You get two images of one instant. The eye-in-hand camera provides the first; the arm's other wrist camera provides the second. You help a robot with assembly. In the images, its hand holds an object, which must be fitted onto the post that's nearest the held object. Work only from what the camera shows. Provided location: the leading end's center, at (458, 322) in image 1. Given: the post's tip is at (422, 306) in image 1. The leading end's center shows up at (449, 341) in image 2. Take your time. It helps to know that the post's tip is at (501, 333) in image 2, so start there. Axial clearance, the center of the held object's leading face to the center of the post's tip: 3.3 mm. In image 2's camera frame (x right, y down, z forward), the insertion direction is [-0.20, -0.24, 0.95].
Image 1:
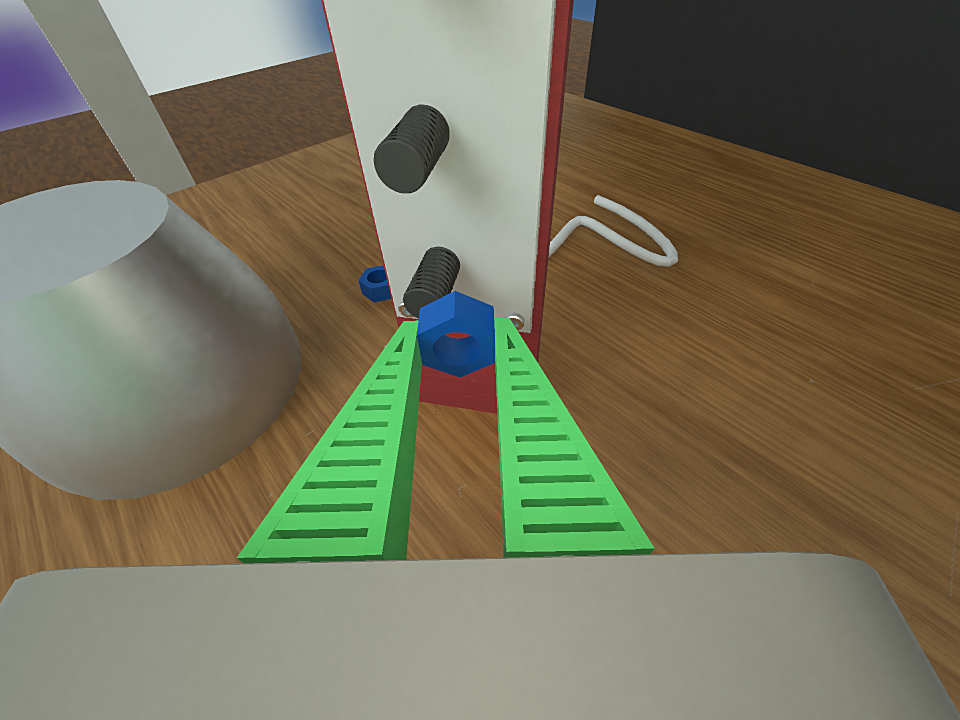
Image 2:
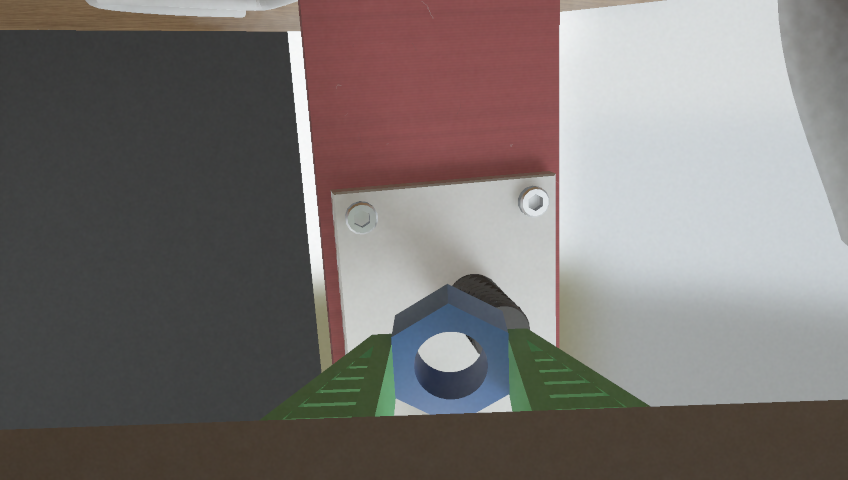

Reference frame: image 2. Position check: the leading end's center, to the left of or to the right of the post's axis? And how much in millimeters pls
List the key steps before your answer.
Leading end at (449, 341), post at (501, 333)
Gap along the axis ≈ 3.3 mm
Pushed straight on, it lands at (445, 334)
Its miss has a component of 56.4 px left
Scale that way ≈ 5.15 px/mm
Offset = 56.4 / 5.15 = 11.0 mm
So: 11.0 mm left
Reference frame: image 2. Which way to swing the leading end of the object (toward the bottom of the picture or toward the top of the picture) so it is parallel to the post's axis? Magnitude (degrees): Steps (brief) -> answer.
Leading end at (449, 341)
10 mm back along its center line: (450, 365)
If it were straight, that would be at (464, 364)
The difference has a component of 1.0 px toward the bottom of the picture
At about 5.54 px/mm, that's 1.0 / 5.54 = 0.2 mm
Its rear end leans asin(0.2 / 10) = 1° that way, so its leading end points toward the top of the picture
So: 1 deg down
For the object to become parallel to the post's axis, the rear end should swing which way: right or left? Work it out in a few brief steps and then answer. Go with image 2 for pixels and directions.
Leading end at (449, 341)
10 mm back along its center line: (450, 365)
If it were straight, that would be at (464, 364)
The difference has a component of 12.8 px left
At about 5.84 px/mm, that's 12.8 / 5.84 = 2.2 mm
Its rear end leans asin(2.2 / 10) = 13° that way, so its leading end points right
So: Right
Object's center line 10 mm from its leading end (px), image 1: (457, 349)
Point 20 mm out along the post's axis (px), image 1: (399, 358)
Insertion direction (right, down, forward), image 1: [0.21, -0.73, 0.65]
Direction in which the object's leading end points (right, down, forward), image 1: [-0.01, -0.74, 0.67]
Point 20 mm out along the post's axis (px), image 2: (540, 379)
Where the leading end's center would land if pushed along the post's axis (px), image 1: (461, 314)
